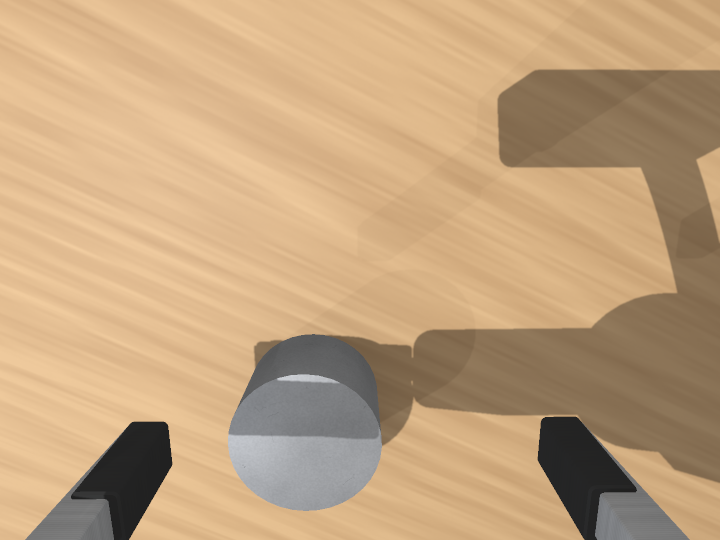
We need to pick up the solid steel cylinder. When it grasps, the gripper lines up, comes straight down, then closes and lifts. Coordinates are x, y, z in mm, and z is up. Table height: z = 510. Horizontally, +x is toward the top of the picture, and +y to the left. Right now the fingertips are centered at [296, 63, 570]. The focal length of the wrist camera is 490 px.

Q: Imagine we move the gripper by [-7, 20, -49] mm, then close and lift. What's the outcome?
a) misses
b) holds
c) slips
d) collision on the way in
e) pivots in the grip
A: b
